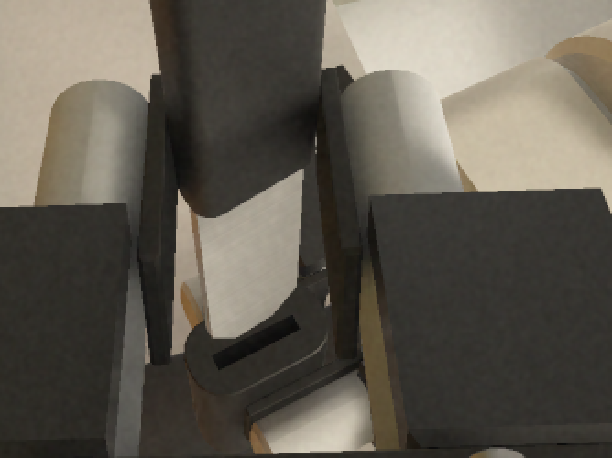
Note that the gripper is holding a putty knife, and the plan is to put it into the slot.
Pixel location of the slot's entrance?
[255, 342]

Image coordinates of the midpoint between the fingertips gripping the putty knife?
[245, 123]

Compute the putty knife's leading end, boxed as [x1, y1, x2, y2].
[232, 310, 272, 338]

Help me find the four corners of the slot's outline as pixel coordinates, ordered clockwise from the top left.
[211, 355], [292, 314], [300, 329], [218, 370]

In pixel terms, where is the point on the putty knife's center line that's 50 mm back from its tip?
[247, 189]

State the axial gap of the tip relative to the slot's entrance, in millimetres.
25 mm

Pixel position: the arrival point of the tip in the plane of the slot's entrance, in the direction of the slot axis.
[254, 370]

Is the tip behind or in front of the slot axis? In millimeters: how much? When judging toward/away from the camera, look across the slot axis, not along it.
In front, 5 mm

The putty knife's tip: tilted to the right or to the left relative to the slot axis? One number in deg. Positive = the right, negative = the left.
0.0

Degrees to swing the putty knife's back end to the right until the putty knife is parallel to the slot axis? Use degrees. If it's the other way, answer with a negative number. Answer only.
0.0

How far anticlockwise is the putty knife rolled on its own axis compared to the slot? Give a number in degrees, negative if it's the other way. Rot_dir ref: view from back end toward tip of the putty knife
5.3

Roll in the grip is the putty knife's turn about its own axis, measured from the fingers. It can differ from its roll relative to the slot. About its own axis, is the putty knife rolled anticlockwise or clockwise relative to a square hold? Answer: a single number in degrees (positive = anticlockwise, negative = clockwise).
30.7
